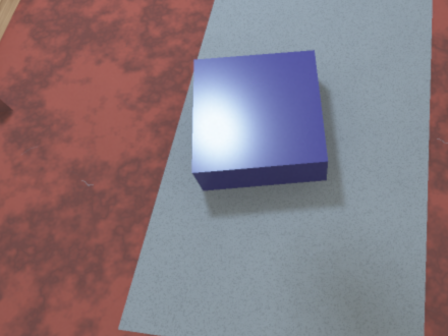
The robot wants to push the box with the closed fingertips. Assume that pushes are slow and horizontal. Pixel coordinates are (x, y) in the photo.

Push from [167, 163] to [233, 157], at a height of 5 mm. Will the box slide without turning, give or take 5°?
No.
